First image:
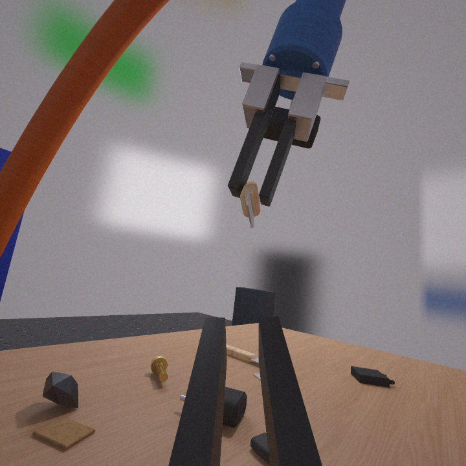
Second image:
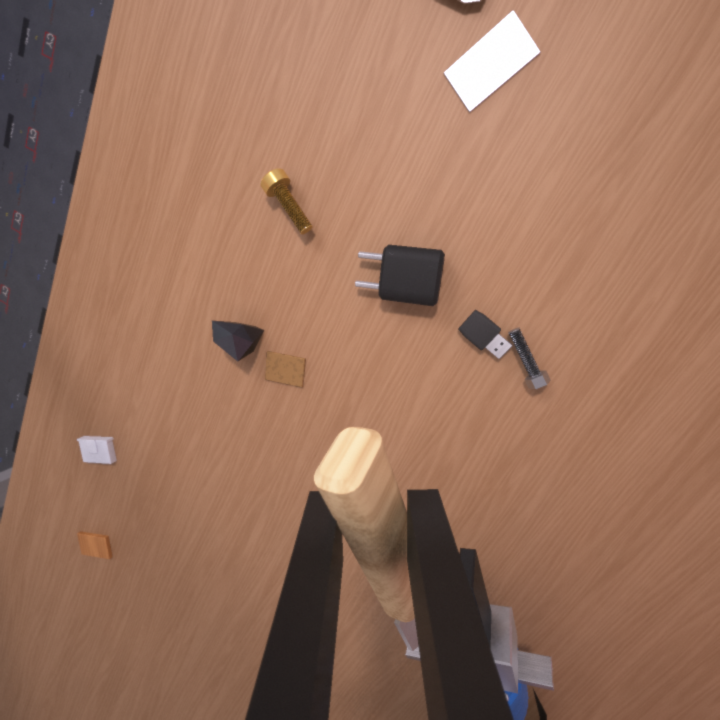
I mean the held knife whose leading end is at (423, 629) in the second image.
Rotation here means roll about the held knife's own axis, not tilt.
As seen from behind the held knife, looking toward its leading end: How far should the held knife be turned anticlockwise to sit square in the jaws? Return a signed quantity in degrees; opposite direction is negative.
25
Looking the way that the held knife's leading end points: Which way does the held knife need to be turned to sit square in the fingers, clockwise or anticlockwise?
anticlockwise
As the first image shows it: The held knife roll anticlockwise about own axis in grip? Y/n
yes
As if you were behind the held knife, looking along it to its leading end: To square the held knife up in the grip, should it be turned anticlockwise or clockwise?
anticlockwise
